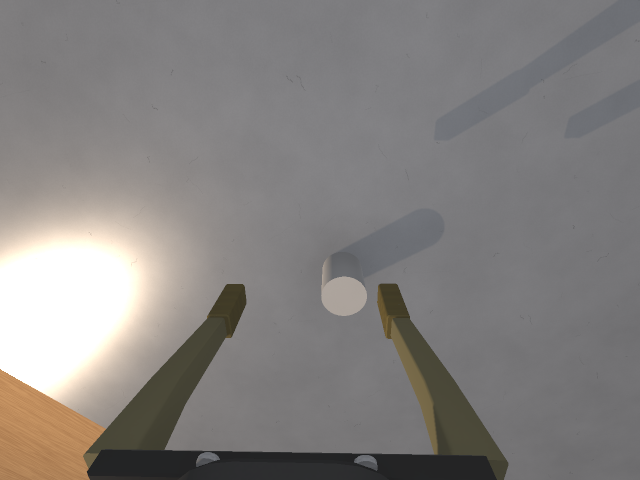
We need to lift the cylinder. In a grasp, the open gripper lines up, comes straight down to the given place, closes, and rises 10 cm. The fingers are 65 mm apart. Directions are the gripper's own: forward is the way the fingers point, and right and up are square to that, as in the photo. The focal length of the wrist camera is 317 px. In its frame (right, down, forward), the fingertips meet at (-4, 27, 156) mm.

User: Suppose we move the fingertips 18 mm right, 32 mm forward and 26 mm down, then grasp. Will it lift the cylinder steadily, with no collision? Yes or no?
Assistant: No

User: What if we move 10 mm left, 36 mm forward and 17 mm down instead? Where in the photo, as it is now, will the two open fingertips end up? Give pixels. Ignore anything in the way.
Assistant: (247, 287) and (351, 287)

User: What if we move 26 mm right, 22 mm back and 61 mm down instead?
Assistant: (299, 421) and (430, 422)
